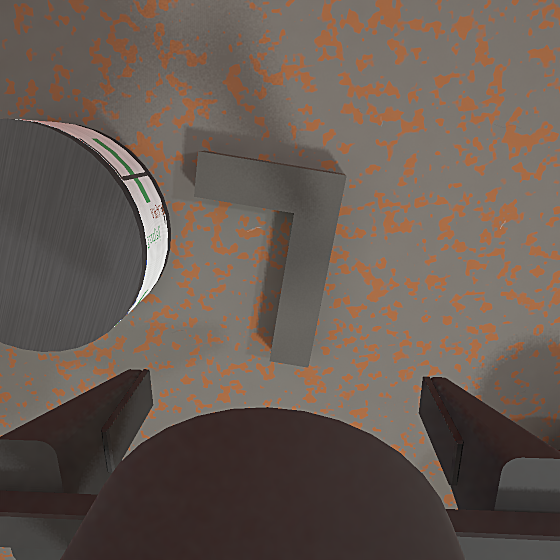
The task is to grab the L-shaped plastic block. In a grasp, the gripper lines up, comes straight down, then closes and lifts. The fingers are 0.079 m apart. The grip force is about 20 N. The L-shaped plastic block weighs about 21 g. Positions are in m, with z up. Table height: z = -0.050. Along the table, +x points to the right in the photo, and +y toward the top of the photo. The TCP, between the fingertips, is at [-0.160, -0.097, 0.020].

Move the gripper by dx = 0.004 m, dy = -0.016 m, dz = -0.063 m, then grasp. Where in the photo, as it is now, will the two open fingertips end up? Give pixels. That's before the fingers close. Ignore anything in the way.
[210, 343] and [389, 347]

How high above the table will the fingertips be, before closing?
0.007 m

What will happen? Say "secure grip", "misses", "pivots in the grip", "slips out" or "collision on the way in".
secure grip

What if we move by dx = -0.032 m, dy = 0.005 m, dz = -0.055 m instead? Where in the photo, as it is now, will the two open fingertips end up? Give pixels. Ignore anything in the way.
[120, 303] and [308, 307]

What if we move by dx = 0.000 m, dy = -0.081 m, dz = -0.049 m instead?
[203, 481] and [374, 488]

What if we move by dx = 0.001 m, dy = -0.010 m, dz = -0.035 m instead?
[188, 360] and [397, 366]

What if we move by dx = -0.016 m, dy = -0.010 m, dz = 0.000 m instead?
[104, 413] and [362, 422]

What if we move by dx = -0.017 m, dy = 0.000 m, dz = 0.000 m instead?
[97, 385] and [362, 392]
